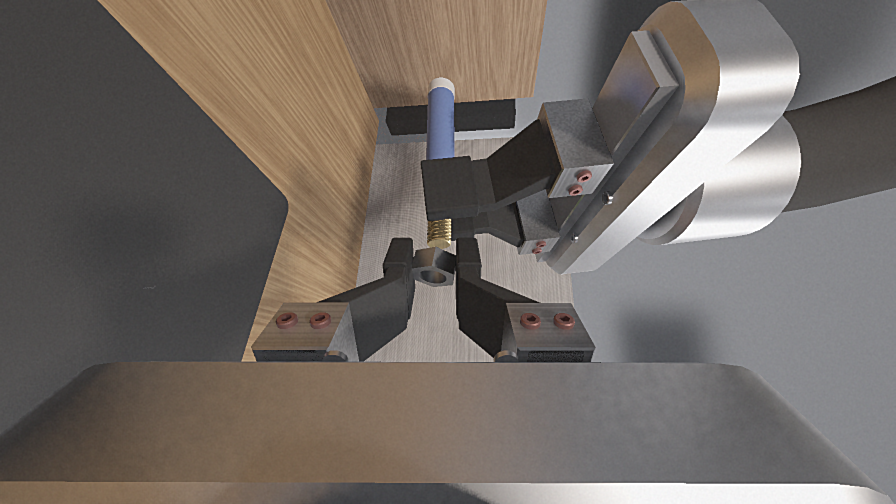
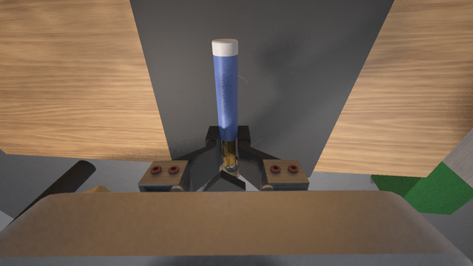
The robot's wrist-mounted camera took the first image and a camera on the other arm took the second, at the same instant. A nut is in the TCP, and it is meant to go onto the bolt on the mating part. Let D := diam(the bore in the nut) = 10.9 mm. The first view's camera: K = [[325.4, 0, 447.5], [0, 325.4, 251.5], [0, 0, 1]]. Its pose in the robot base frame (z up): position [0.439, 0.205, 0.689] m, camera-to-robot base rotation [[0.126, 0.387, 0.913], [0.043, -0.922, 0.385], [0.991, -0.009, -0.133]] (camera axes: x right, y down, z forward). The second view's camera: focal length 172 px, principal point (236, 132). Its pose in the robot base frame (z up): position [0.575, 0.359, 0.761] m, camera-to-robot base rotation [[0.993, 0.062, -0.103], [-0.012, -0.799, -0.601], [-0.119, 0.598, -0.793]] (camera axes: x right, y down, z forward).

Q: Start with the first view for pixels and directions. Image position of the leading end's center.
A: (436, 258)
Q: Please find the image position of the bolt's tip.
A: (438, 244)
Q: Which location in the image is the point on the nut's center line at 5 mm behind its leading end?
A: (434, 269)
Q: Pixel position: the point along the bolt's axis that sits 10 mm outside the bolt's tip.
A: (438, 267)
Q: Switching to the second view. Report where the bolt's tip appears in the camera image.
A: (229, 163)
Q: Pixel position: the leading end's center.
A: (231, 167)
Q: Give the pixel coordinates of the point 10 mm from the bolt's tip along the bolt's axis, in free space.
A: (230, 171)
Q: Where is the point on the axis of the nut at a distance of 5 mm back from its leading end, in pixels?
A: (230, 170)
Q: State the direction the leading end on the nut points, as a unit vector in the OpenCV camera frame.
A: [0.13, -0.72, -0.68]
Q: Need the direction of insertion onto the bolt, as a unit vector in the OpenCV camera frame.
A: [-0.01, -0.82, -0.57]
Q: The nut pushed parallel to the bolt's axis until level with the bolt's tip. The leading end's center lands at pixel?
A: (231, 162)
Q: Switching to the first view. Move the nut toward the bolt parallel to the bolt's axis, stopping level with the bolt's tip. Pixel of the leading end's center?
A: (436, 245)
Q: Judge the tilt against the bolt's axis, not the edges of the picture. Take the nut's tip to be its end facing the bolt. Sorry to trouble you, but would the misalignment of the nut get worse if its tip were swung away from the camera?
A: Yes
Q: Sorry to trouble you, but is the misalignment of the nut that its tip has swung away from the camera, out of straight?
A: Yes
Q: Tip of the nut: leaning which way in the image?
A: Right
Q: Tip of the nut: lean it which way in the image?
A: Left
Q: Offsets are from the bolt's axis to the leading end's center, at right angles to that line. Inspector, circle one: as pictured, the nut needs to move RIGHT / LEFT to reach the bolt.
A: Right
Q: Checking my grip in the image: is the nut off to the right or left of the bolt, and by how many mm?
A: Left, 0.9 mm
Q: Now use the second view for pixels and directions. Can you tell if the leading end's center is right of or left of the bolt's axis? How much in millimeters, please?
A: 1.1 mm right
